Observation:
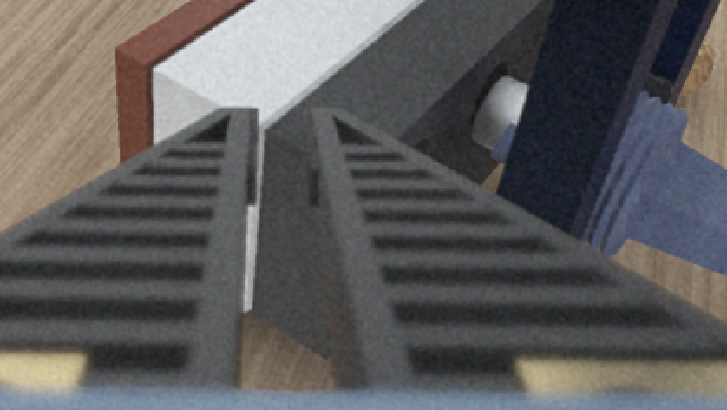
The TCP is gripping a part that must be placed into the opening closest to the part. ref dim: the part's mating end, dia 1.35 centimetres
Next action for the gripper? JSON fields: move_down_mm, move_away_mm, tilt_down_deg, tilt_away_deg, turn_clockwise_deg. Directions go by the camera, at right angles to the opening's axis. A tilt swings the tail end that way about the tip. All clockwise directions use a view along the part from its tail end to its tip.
{"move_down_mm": -2.3, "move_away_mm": 1.9, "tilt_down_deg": -1, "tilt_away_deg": 0, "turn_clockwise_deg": 0}
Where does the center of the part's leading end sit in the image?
(490, 108)
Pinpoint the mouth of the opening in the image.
(489, 94)
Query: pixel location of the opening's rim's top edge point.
(505, 61)
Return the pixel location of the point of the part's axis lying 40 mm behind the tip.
(700, 211)
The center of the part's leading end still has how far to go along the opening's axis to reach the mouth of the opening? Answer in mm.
1.8 mm
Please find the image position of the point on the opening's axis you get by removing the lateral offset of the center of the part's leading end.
(498, 98)
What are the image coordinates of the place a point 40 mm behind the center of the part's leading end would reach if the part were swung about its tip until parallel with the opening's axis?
(702, 208)
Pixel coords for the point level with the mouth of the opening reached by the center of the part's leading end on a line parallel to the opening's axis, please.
(481, 104)
